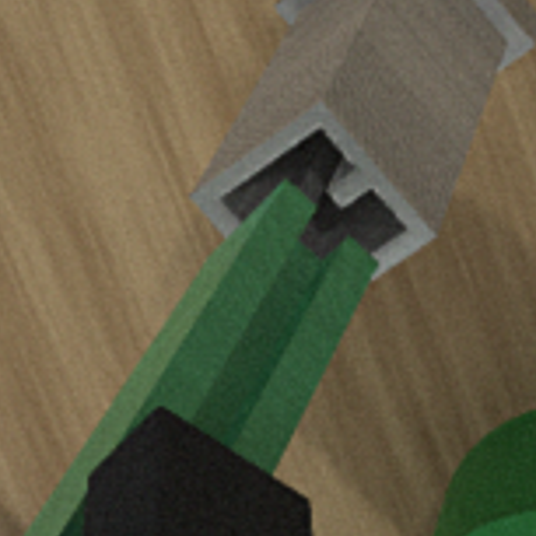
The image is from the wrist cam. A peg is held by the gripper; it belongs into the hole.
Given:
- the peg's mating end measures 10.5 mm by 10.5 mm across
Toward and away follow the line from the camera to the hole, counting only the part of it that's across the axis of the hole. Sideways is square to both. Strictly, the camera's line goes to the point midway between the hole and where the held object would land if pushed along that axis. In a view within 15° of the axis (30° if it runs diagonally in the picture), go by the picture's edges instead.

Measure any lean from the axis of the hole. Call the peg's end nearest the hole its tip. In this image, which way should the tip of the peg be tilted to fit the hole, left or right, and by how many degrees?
Left, 2 degrees

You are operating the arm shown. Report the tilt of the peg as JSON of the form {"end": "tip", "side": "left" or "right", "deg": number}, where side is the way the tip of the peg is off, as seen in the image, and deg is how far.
{"end": "tip", "side": "right", "deg": 2}

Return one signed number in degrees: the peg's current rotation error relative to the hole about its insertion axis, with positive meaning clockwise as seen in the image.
-9

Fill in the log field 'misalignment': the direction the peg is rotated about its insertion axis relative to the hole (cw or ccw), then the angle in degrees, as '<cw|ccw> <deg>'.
ccw 9

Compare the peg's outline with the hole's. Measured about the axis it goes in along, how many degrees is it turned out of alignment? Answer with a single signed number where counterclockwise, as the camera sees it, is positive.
+9 degrees
